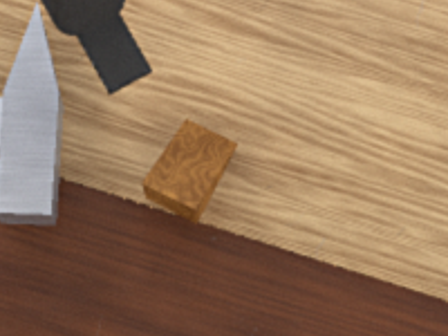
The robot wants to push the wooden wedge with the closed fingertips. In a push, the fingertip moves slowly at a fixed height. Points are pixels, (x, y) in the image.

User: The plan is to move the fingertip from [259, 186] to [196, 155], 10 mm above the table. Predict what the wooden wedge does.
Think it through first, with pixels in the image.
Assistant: In the image, it goes mostly left.
The center of mass is at [185, 177].
The push's line passes above the center of mass.
Pushing left, above the center of mass, turns it counterclockwise.
Answer: It slides, and turns counterclockwise by about 40° (seen from above).
